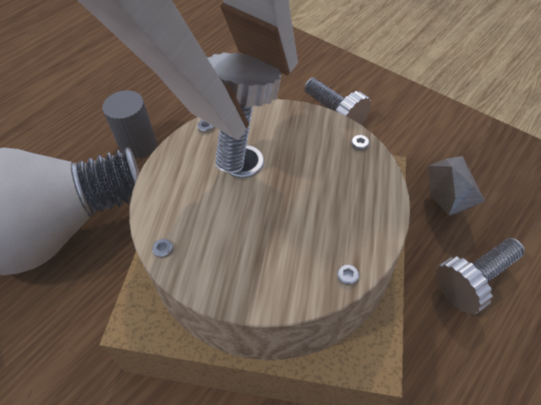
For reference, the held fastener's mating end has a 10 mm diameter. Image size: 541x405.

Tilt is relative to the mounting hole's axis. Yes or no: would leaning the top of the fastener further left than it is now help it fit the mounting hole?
yes

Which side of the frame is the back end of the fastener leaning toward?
Right

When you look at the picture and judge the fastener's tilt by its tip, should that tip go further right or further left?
The tip should go further right.

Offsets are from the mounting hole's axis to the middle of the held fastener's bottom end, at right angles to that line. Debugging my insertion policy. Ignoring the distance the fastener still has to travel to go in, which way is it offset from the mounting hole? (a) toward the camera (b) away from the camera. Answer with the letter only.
a

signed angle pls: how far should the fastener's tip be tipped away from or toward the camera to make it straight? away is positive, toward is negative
+15°

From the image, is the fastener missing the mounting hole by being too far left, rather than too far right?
Yes

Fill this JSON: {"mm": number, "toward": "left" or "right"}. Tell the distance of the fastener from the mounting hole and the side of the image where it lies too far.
{"mm": 5, "toward": "left"}
